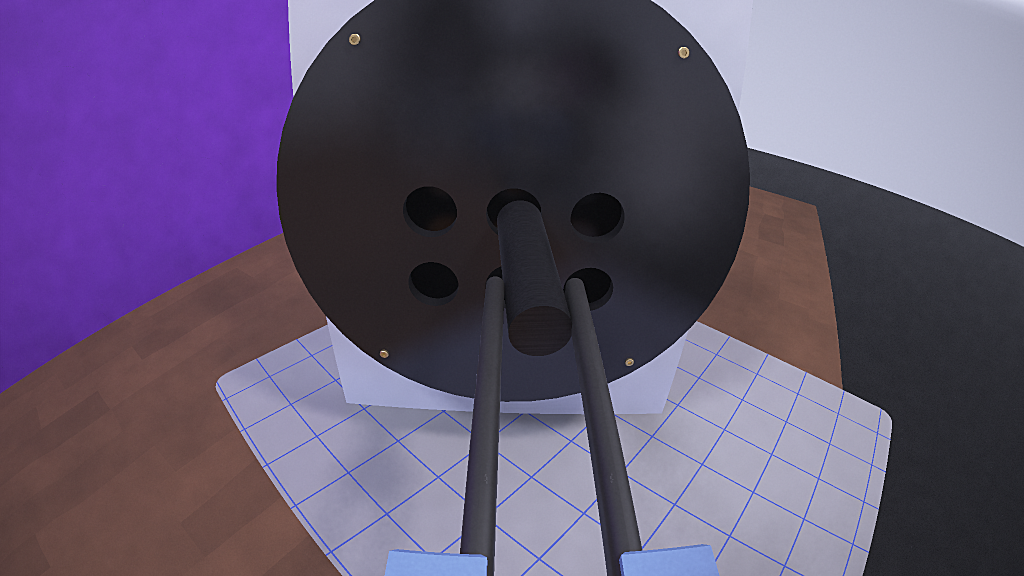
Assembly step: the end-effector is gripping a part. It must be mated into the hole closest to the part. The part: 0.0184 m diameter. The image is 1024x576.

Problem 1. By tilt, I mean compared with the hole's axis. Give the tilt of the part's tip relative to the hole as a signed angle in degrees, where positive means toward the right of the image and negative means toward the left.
-5°
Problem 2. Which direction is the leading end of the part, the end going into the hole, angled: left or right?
left
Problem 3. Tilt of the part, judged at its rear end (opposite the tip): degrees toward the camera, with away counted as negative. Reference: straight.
-3°
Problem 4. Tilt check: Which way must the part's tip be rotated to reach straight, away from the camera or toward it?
The tip must be rotated 3° away from the camera.
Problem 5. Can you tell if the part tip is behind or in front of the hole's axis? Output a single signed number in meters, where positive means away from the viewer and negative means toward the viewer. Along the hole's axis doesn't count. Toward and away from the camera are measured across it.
0.0015
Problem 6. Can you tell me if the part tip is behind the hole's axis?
Yes
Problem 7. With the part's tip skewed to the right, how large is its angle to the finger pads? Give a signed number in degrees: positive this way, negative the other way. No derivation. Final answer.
-5
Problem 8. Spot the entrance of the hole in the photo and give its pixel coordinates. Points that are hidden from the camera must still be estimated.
x=513, y=214
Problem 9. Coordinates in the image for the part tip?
x=519, y=221
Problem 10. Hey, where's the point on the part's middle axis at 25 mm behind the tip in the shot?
x=525, y=251
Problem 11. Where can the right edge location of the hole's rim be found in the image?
x=541, y=214
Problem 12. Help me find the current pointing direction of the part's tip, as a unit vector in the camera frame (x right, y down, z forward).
[-0.07, -0.56, 0.83]
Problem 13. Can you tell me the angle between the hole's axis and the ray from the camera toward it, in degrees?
22 degrees
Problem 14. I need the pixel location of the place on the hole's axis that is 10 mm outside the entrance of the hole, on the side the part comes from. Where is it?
x=513, y=224
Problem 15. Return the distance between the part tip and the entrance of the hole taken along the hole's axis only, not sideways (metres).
0.0034 m
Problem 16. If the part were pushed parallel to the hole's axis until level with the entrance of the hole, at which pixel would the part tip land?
x=519, y=217
